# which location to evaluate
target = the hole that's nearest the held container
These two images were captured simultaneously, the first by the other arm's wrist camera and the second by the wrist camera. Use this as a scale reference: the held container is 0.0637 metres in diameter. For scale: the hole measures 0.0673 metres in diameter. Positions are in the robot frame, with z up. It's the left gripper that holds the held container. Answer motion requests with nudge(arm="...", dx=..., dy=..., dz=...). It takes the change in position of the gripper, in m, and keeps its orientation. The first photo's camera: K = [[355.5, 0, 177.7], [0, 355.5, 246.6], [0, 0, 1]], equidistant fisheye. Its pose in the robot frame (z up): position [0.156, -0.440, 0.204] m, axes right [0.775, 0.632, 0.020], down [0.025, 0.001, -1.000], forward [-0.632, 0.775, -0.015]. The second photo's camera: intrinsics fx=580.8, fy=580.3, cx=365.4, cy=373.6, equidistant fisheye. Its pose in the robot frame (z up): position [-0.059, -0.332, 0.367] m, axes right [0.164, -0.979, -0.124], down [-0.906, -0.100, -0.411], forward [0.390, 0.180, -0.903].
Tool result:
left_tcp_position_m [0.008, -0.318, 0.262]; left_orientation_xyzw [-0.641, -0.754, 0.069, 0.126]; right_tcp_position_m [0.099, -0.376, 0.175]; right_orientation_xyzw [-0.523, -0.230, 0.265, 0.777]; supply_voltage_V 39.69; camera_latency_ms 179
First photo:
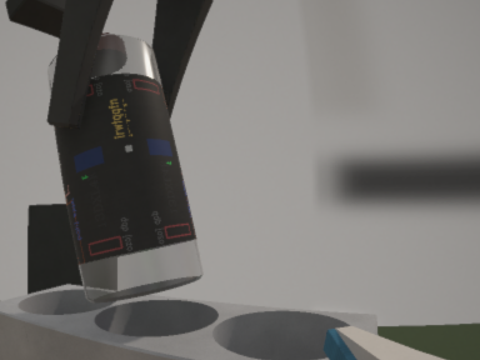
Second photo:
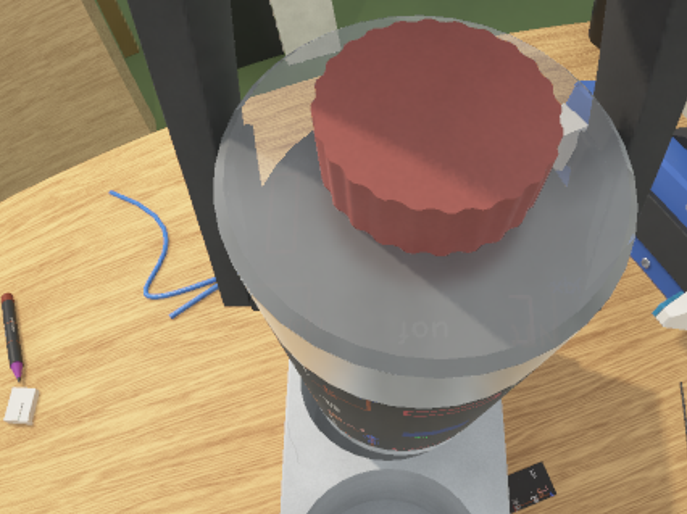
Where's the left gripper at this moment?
[0.008, -0.318, 0.262]
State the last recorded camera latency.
179 ms
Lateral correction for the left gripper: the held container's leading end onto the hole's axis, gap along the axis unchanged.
nudge(arm="left", dx=0.002, dy=0.004, dz=0.000)
